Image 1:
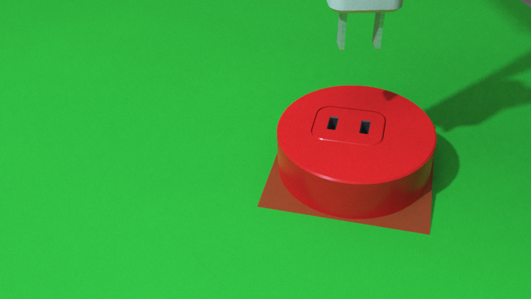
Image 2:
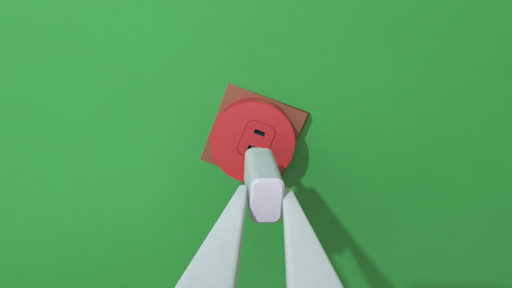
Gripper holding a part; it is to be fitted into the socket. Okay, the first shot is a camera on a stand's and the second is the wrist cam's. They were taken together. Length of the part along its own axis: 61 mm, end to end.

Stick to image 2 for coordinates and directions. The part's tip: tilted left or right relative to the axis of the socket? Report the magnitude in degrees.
left, 5°
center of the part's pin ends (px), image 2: (256,157)
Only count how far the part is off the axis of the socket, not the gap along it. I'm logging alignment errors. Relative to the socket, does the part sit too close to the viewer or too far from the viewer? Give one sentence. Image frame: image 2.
It sits too far from the viewer.
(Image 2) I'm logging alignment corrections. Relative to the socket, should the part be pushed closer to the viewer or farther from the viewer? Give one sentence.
It should be pushed closer to the viewer.
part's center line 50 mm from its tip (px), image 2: (264,192)
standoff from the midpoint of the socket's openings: 35 mm
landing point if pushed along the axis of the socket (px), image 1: (352,125)
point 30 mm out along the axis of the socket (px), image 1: (353,58)
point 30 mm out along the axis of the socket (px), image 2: (256,153)
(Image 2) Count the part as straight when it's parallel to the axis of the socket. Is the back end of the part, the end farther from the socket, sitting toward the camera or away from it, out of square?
Away from it
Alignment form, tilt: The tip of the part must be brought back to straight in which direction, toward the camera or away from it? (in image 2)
The tip must be brought back 3° away from the camera.
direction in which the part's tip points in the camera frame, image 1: [0.00, 0.82, 0.58]
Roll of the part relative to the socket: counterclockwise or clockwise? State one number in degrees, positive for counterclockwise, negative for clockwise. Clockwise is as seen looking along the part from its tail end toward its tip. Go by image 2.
19
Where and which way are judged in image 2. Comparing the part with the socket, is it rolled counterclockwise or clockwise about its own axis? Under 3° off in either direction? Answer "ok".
counterclockwise
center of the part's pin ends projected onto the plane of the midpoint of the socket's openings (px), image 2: (255,142)
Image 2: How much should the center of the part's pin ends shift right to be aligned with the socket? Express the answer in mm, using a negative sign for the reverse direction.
1
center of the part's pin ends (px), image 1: (358,46)
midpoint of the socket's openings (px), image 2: (256,140)
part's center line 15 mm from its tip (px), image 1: (362,5)
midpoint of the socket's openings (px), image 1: (348,125)
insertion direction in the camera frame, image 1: [0.04, 0.76, 0.65]
